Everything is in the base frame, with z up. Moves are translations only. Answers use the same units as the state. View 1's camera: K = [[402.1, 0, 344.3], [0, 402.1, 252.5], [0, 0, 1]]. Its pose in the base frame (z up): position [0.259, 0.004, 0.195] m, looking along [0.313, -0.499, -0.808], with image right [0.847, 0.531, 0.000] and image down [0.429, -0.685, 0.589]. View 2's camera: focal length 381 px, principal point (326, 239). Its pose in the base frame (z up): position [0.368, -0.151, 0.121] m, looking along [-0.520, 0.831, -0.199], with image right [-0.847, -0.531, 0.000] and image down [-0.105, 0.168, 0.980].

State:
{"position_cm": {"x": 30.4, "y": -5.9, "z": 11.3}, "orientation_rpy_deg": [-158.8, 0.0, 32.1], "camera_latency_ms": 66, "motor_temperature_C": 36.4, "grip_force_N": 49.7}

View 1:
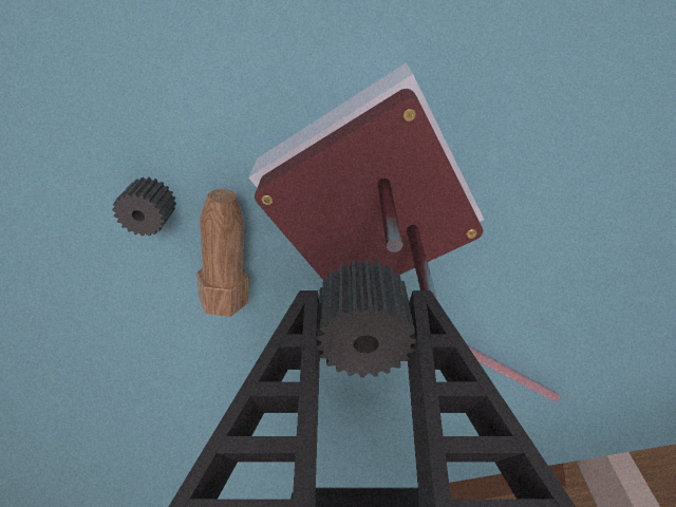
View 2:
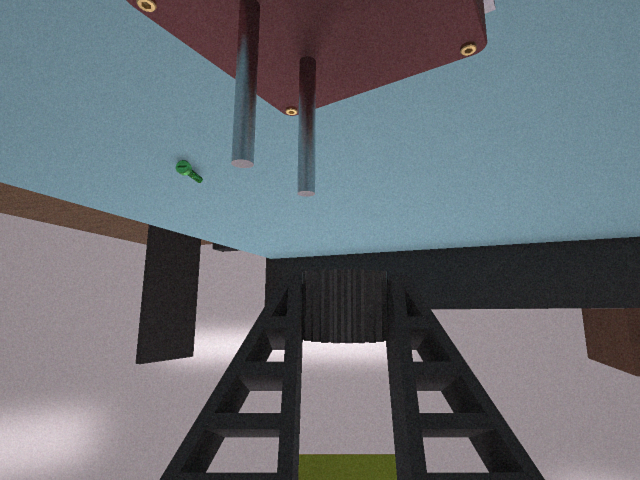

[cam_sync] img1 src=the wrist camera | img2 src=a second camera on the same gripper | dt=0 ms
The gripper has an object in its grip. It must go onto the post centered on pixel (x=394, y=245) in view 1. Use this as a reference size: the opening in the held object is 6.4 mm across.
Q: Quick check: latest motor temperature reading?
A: 36.4 C

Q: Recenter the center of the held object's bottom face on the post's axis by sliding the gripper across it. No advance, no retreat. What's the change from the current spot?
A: {"x": 1.0, "y": 0.6, "z": 0.0}

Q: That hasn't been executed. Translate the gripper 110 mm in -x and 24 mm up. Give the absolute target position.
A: {"x": 19.4, "y": -5.9, "z": 13.7}
